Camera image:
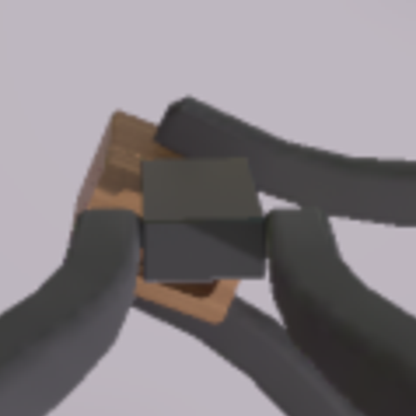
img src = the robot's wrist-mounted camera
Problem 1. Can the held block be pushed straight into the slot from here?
No. Tilt the held block's rear end 4.0° away from the viewer, pivoting on its tip. Turn it 22.7° clockwise, as seen from its rear end. Move the held block 4.2 mm to the left and 9.1 mm away from the viewer. Then push it straight in.
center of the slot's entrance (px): [164, 245]
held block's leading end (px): [194, 185]
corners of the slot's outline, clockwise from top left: [118, 186], [241, 232], [209, 302], [87, 258]
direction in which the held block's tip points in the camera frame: [-0.08, -0.18, 0.98]
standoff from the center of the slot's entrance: 0.6 mm
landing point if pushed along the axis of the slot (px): [193, 183]
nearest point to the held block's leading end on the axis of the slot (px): [164, 247]
